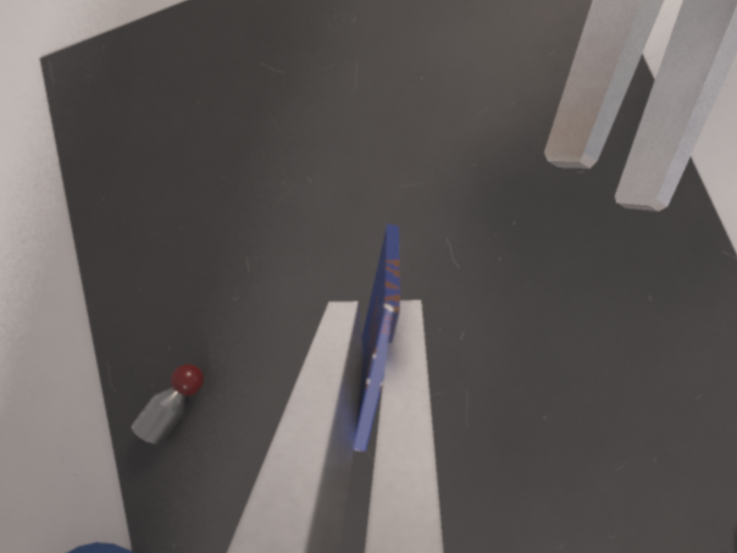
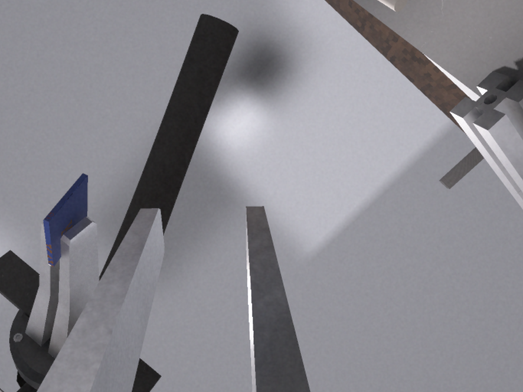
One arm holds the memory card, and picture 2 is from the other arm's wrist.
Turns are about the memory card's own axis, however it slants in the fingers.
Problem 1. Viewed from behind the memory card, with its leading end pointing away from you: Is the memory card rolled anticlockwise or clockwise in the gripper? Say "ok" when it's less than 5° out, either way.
clockwise
